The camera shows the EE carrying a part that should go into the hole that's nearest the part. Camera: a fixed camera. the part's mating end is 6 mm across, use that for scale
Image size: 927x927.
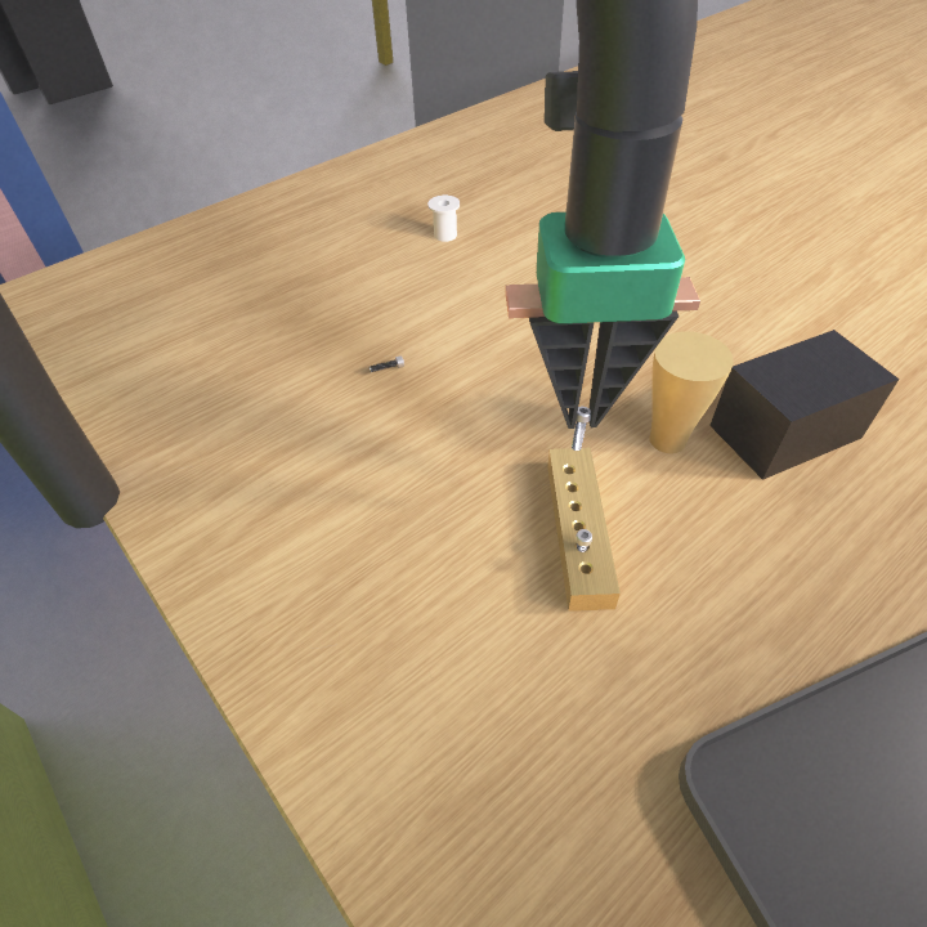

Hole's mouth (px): x=572, y=487
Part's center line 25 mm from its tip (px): x=582, y=414
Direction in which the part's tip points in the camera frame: [-0.04, 0.75, 0.66]
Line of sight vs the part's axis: 51°
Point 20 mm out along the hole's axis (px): x=575, y=467
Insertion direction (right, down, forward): [0.03, 0.65, 0.76]
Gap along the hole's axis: 41.2 mm
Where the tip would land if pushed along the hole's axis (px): x=569, y=490
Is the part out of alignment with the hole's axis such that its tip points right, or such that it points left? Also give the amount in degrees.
Left, 2°
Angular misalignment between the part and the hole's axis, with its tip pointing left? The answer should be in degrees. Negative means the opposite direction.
2
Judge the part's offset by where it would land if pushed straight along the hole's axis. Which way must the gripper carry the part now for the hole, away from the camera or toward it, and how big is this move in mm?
Away from the camera, 3.4 mm.
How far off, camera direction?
3.4 mm too close to the camera.
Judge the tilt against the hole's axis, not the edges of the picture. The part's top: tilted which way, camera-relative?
Away from the camera.
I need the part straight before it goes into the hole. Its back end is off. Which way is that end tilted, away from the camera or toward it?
Away from the camera.
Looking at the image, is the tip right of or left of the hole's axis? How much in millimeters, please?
Left, 1.2 mm
